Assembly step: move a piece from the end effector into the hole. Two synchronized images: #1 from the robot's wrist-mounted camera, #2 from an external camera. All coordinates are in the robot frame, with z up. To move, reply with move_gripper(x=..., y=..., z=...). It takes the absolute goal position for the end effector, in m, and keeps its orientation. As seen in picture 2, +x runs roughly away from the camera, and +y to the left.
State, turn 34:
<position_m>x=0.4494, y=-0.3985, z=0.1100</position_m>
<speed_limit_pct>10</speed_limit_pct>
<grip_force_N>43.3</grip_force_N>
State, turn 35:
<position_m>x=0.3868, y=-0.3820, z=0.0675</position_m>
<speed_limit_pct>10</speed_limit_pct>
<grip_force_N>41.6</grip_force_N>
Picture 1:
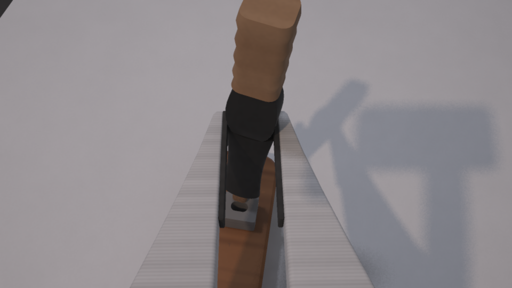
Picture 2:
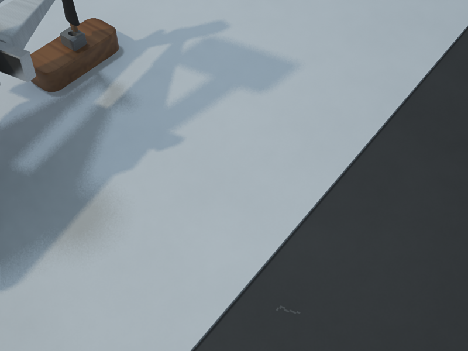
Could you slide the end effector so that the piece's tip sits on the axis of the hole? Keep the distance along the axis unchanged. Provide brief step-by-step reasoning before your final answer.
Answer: Now at x=0.3868, y=-0.3820, z=0.0675
Move by x=-0.0018, y=0.0016, z=0.0000
x: 0.3868 - 0.0018 = 0.3850
y: -0.3820 + 0.0016 = -0.3804
z: 0.0675 + 0.0000 = 0.0675
Answer: move_gripper(x=0.3850, y=-0.3804, z=0.0675)
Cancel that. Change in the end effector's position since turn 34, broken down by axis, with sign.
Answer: x=-0.0626, y=0.0165, z=-0.0425
